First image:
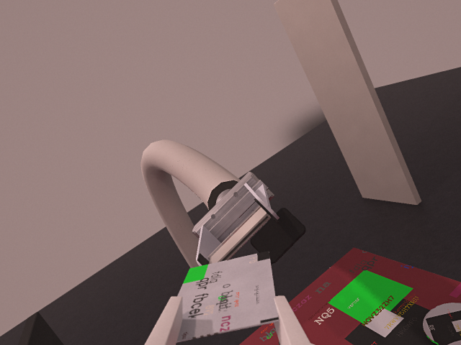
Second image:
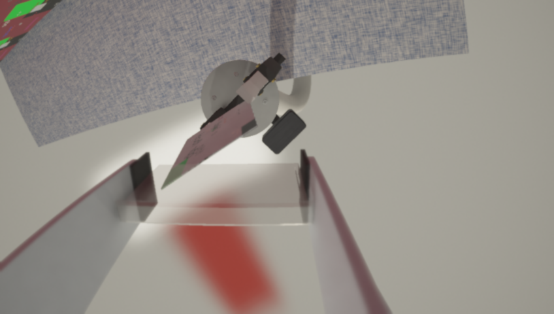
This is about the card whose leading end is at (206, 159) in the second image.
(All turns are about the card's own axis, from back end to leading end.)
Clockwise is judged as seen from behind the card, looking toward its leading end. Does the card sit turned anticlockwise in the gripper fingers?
yes

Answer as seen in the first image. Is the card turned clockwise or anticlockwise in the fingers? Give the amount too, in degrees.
14.1° anticlockwise

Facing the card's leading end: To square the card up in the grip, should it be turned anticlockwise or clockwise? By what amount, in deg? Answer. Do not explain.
14.1° anticlockwise
